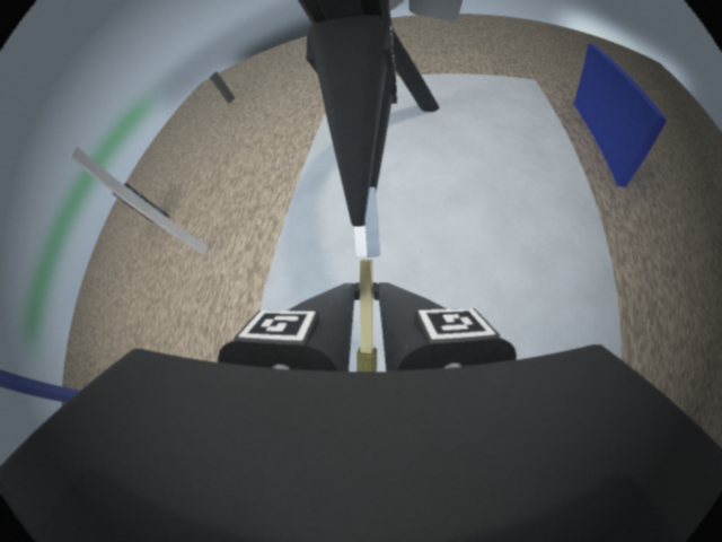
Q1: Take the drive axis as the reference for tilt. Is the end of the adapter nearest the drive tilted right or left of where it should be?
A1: right
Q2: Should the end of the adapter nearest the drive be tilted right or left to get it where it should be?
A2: left
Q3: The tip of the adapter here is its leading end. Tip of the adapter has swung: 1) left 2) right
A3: 2
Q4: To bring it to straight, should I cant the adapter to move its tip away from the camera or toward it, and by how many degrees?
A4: Tip away from the camera, 8°
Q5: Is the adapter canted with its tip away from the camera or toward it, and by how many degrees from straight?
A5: Tip toward the camera, 8°
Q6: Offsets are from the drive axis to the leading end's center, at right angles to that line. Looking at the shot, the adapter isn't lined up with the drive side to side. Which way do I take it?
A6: Left
